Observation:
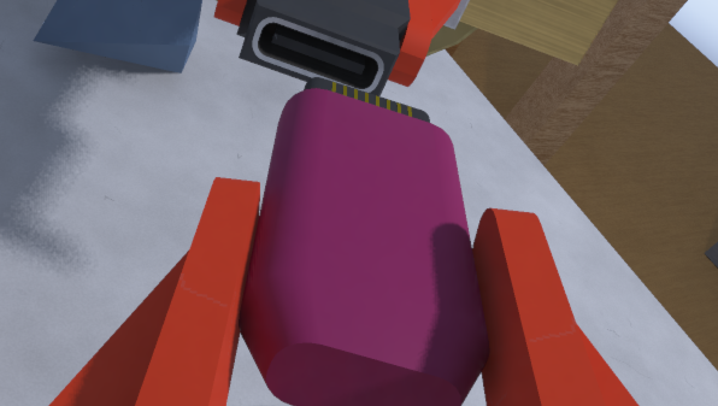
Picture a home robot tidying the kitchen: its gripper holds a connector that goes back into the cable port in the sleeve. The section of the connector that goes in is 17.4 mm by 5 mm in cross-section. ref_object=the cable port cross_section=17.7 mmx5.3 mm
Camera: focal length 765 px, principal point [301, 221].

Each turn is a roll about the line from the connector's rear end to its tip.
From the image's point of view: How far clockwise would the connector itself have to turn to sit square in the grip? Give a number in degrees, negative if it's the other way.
-12

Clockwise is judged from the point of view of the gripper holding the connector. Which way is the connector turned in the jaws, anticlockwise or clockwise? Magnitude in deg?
clockwise, 12°

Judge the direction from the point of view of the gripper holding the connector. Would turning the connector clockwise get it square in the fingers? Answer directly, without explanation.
no

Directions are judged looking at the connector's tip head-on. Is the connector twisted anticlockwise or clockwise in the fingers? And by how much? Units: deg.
anticlockwise, 12°
